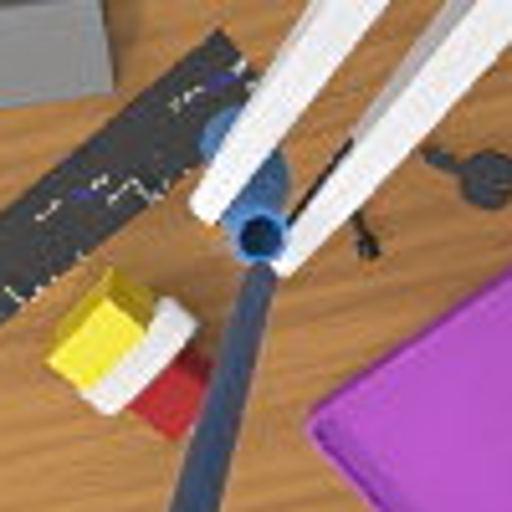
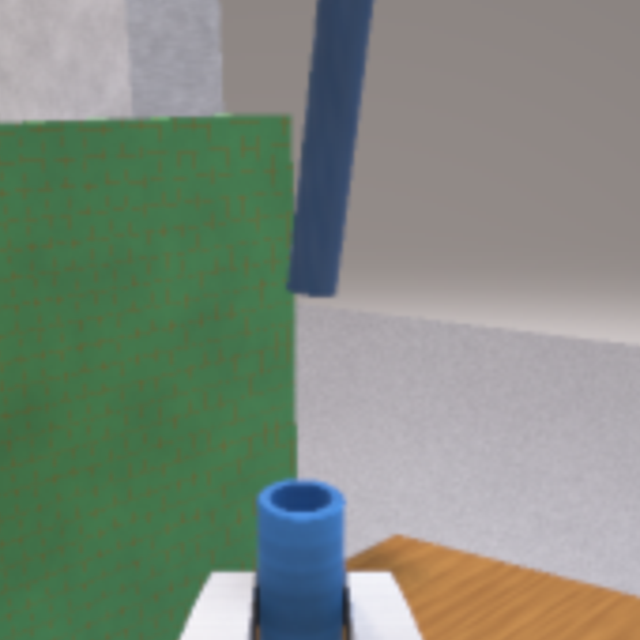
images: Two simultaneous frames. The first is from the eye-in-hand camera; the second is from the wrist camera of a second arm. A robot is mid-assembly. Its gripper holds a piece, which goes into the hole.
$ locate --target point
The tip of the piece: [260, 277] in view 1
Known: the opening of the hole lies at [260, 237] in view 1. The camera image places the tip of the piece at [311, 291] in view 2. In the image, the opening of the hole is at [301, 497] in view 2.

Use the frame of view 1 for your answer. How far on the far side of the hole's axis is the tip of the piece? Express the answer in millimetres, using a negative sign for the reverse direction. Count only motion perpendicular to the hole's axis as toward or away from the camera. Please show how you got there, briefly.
View 1: tip at [260, 277], hole at [260, 237]
View 2: tip at [311, 291], hole at [301, 497]
Let g be the gap along the axis, d the offset away from view 1's camera, and s the offset to the right in view 1
s ≈ -1.6 mm
In view 1 it looks 7.6 mm out along the axis: 0.27 g + 0.96 d + 0.01 s = 7.6
In view 2 it looks 27.3 mm out along the axis: 0.89 g + 0.3 d - 0.34 s = 27.3
Solving: g = 30.3 mm, d = -0.6 mm
Answer: -0.6
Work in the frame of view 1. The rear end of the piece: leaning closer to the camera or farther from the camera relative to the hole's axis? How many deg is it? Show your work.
Tip at [260, 277]
50 mm back along its center line: [236, 360]
If it were straight, that would be at [277, 362]
The difference has a component of 9.5 px closer to the camera
At about 5.57 px/mm, that's 9.5 / 5.57 = 1.7 mm
Its rear end leans asin(1.7 / 50) = 2° that way, so its tip points farther from the camera
Answer: closer, 2 degrees
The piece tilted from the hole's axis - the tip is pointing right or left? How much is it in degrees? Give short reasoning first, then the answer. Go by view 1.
Tip at [260, 277]
50 mm back along its center line: [236, 360]
If it were straight, that would be at [277, 362]
The difference has a component of 39.1 px left
At about 5.88 px/mm, that's 39.1 / 5.88 = 6.6 mm
Its rear end leans asin(6.6 / 50) = 8° that way, so its tip points right
Answer: right, 8 degrees
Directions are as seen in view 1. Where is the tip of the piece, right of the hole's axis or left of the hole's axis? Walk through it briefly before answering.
Tip at [260, 277], hole at [260, 237]
Gap along the axis ≈ 30.1 mm
Pushed straight in, it lands at [252, 237]
Its miss has a component of 7.5 px left
Scale that way ≈ 4.65 px/mm
Offset = 7.5 / 4.65 = 1.6 mm
Answer: left
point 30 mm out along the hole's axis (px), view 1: [268, 277]
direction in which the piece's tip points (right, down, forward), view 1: [0.14, -0.47, 0.87]
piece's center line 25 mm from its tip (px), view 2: [335, 85]
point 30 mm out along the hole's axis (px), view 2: [301, 294]
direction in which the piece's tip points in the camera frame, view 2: [-0.11, 0.88, 0.46]
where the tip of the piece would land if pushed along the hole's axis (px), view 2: [310, 494]
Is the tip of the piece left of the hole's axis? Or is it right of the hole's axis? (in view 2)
right
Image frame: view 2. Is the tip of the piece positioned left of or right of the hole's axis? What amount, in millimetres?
right, 1.4 mm
